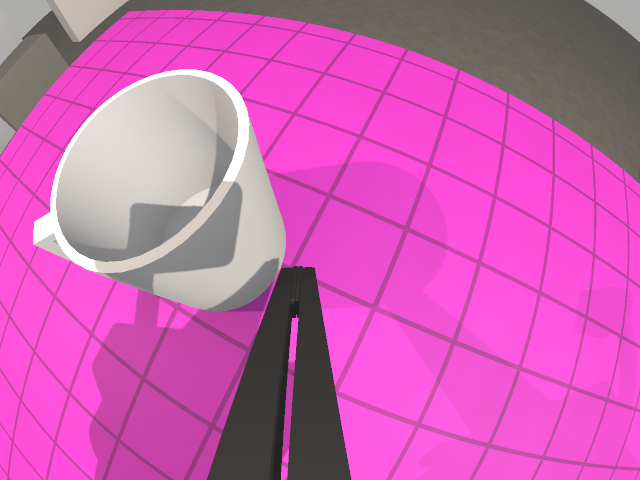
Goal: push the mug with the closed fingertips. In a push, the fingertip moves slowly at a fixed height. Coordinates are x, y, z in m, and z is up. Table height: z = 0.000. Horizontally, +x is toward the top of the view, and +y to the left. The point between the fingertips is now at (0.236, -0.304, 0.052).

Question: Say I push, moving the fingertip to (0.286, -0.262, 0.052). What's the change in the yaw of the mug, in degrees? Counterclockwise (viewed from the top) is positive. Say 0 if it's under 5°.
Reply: 33

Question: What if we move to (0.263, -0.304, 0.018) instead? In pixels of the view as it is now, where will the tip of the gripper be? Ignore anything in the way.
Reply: (305, 240)
